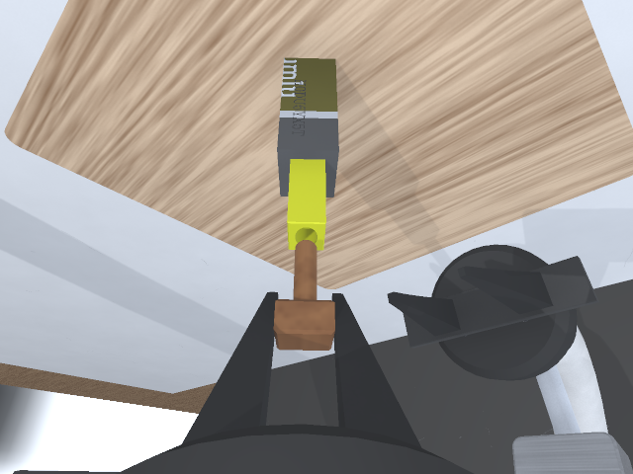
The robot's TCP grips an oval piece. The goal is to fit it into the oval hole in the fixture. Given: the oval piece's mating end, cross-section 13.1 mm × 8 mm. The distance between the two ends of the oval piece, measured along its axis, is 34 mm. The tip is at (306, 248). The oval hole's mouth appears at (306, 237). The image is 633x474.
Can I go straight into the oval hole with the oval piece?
Yes. It's lined up and straight, so guide it straight in.
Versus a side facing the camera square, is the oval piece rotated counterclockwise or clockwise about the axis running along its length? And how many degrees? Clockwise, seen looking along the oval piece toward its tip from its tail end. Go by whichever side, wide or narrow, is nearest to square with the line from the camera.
0.0°
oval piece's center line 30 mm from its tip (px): (304, 328)
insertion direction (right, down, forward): [0.01, -0.84, 0.54]
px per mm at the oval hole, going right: 2.7
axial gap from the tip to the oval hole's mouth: 4.9 mm
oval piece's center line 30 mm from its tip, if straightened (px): (304, 328)
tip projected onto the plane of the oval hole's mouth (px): (306, 237)
